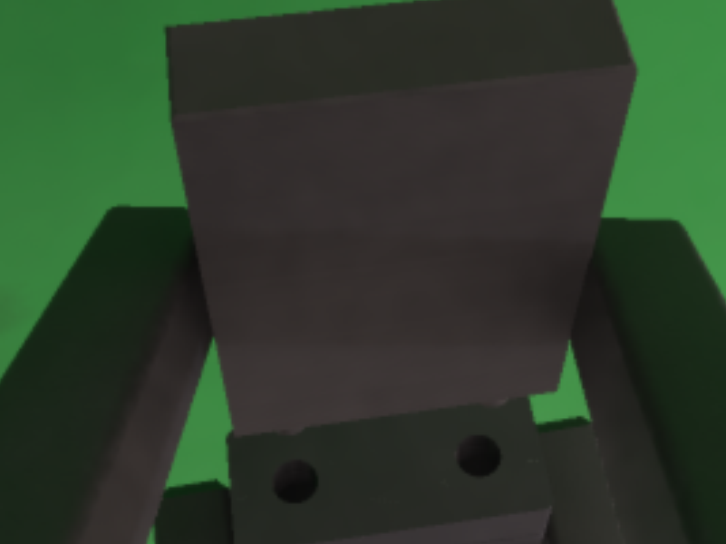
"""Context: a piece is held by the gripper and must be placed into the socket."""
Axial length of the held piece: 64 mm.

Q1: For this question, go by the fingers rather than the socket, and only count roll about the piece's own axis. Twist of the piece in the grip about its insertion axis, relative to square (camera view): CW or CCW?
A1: CCW

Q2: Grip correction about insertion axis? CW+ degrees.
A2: +10°

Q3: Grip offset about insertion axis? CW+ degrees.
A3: -10°
